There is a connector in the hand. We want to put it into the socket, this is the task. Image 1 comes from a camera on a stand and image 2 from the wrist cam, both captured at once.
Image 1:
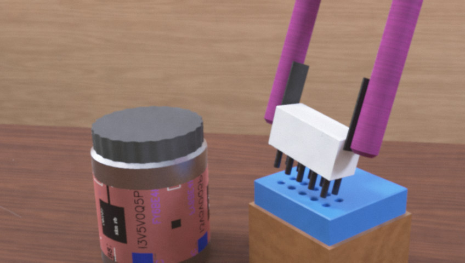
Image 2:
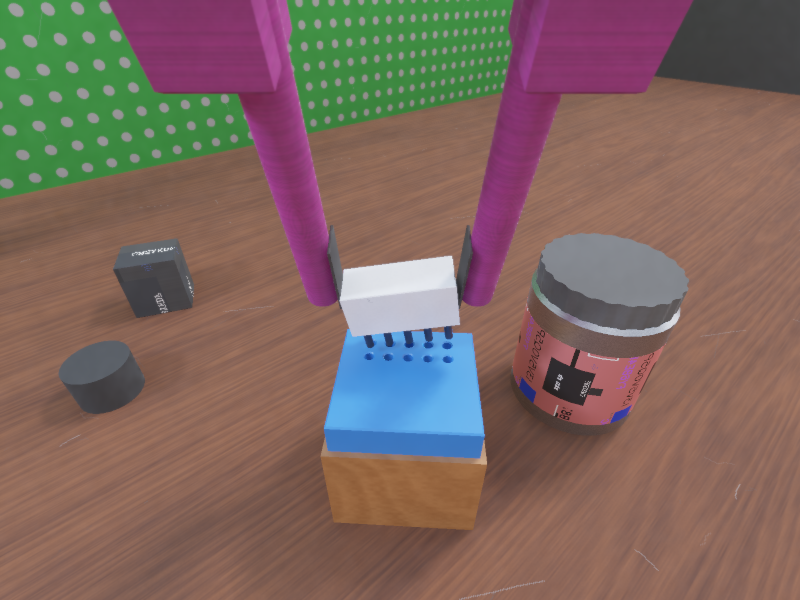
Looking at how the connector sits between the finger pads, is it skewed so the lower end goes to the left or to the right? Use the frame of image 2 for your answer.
right
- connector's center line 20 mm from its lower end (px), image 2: (401, 299)
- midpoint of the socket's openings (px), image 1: (309, 190)
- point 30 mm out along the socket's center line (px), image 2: (409, 291)
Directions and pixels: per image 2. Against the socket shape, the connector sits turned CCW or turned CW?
CCW
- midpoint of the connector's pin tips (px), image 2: (409, 333)
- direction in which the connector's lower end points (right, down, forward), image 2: [0.16, 0.71, 0.69]
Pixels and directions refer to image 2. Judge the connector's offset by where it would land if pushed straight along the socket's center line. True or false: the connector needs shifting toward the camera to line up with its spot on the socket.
True
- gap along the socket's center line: 7 mm
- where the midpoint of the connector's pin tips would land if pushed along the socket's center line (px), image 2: (408, 345)
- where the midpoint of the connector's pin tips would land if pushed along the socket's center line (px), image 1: (304, 192)
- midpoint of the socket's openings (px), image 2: (408, 350)
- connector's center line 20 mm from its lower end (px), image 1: (314, 142)
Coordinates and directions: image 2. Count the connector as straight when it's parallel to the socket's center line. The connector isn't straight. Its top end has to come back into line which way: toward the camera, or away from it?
away
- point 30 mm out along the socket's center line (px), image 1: (310, 133)
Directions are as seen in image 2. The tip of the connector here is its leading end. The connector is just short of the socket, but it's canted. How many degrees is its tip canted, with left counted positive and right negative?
-9°
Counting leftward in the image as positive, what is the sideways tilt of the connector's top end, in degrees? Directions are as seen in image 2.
9°
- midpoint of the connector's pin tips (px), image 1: (304, 179)
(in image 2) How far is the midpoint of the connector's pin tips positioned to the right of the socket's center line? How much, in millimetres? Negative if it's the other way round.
0
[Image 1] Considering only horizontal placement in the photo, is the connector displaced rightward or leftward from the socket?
It's displaced leftward.
